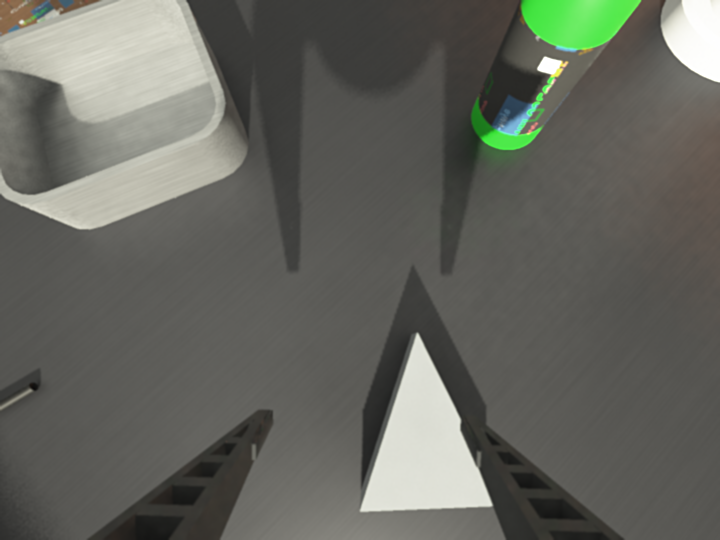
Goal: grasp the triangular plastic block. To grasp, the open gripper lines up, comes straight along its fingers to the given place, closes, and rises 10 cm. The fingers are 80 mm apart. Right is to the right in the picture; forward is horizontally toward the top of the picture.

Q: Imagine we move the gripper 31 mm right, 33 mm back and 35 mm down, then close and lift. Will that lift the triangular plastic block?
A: Yes

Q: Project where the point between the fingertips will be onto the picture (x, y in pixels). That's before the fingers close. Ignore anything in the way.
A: [428, 477]

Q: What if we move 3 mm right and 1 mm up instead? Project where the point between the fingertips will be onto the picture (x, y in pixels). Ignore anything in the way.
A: [373, 420]

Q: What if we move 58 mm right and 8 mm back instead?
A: [503, 439]
